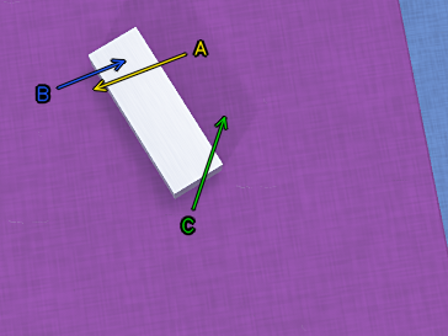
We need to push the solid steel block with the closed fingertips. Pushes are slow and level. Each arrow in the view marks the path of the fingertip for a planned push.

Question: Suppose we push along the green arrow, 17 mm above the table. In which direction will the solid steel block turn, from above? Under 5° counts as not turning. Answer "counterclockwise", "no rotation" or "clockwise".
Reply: counterclockwise

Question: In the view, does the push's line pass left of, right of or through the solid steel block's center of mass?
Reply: Right of it

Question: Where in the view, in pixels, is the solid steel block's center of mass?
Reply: [155, 113]

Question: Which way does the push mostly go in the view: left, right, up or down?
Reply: up

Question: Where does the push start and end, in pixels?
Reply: From [193, 209] to [224, 117]
